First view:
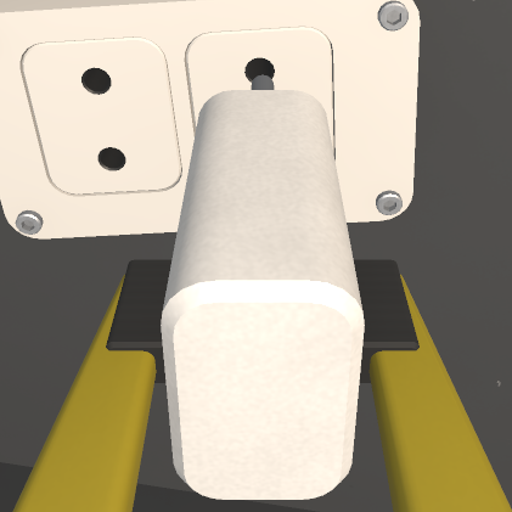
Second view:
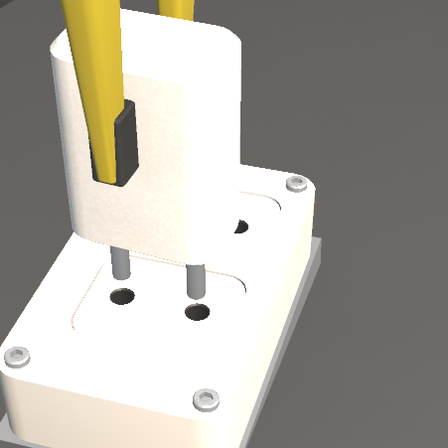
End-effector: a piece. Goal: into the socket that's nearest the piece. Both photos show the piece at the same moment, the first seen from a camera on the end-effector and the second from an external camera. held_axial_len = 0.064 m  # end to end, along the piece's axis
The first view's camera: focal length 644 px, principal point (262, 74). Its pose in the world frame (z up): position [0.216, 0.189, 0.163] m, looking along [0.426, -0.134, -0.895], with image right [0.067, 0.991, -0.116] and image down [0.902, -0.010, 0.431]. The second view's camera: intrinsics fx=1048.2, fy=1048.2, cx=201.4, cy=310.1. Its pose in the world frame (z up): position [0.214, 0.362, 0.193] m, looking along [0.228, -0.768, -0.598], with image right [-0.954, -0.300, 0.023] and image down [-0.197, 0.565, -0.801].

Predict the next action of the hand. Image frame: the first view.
Turn the piece 4° counterclockwise, as seen from its rear end. Then guide it straight in.
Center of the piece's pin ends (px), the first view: (262, 126)
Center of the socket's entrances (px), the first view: (262, 112)
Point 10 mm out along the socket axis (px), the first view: (262, 136)
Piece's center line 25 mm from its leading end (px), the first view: (262, 200)
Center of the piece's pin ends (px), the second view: (158, 285)
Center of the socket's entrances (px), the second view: (159, 304)
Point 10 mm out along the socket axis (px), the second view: (157, 272)
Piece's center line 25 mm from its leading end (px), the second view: (154, 200)
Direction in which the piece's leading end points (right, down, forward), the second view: [0.01, 0.73, 0.68]
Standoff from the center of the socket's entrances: 5.9 mm
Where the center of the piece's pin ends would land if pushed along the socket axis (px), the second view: (159, 304)
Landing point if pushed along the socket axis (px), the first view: (262, 111)
